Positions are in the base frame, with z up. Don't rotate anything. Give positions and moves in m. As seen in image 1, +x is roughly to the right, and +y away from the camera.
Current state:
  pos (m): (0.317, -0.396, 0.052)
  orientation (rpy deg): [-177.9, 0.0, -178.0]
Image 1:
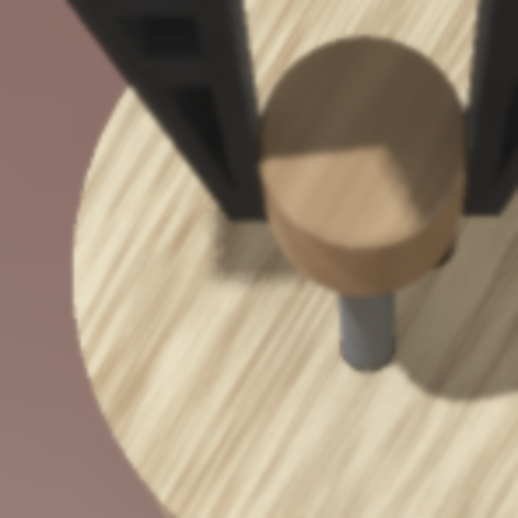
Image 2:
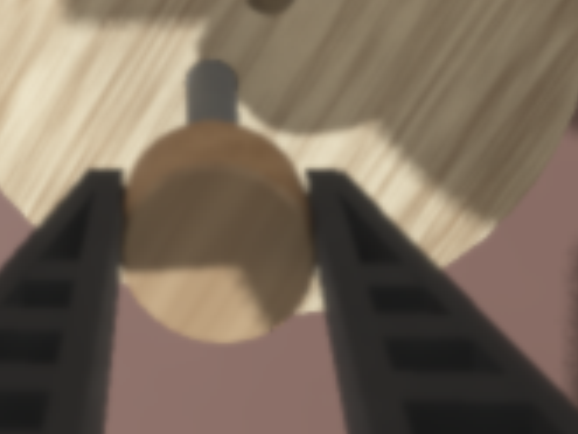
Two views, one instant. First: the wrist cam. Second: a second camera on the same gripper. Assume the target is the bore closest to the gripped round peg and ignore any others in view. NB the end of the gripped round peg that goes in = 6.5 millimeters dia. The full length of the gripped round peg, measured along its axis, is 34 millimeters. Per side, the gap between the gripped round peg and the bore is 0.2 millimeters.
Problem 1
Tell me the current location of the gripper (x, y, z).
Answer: (0.317, -0.396, 0.052)
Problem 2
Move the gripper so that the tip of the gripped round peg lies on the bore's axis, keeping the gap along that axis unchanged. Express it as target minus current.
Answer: (0.000, 0.000, 0.000)
